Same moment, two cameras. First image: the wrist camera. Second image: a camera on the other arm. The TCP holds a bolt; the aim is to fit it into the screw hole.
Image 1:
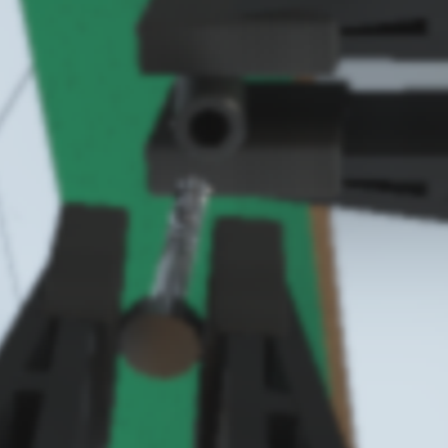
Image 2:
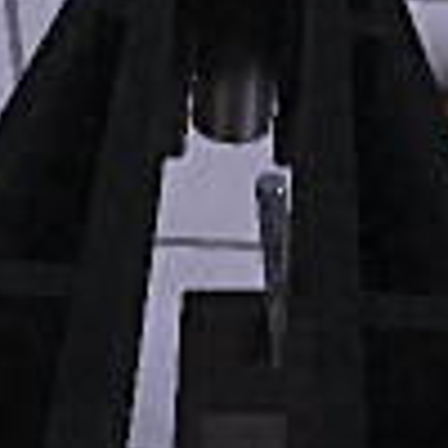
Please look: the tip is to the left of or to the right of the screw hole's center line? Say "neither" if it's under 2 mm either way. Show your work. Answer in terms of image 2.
Tip at (270, 180), screw hole at (230, 127)
Gap along the axis ≈ 5.9 mm
Pushed straight in, it lands at (276, 121)
Its miss has a component of 44.5 px to the right
Scale that way ≈ 11.44 px/mm
Offset = 44.5 / 11.44 = 3.9 mm
Answer: right
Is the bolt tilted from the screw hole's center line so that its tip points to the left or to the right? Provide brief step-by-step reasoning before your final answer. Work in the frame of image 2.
Tip at (270, 180)
10 mm back along its center line: (279, 271)
If it were straight, that would be at (262, 277)
The difference has a component of 17.0 px to the right
At about 10.99 px/mm, that's 17.0 / 10.99 = 1.5 mm
Its tail end leans asin(1.5 / 10) = 9° that way, so its tip points to the left
Answer: left
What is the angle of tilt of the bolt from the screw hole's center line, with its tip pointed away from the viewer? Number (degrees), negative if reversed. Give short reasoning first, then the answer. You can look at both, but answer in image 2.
Tip at (270, 180)
10 mm back along its center line: (279, 271)
If it were straight, that would be at (262, 277)
The difference has a component of 6.1 px away from the viewer
At about 6.05 px/mm, that's 6.1 / 6.05 = 1.0 mm
Its tail end leans asin(1.0 / 10) = 6° that way, so its tip points toward the viewer
Answer: -6
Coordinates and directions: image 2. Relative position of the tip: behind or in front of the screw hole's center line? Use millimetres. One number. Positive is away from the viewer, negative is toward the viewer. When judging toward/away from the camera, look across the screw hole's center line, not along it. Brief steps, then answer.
Image 2: tip at (270, 180), screw hole at (230, 127)
Image 1: tip at (192, 189), screw hole at (209, 128)
Let g be the gap along the axis, d the offset away from image 2's camera, and s the offset to the right in image 2
s ≈ 3.9 mm
In image 2 it looks 4.4 mm out along the axis: 0.88 g - 0.47 d + 0.01 s = 4.4
In image 1 it looks -1.3 mm across the axis (right is positive): -0.99 d + 0.1 s = -1.3
Solving: g = 5.9 mm, d = 1.7 mm
Answer: 1.7
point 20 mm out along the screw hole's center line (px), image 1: (205, 211)
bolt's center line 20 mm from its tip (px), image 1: (166, 313)
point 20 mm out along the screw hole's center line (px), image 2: (215, 323)
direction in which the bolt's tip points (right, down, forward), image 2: [-0.10, -0.91, -0.40]
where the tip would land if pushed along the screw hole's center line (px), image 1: (193, 166)
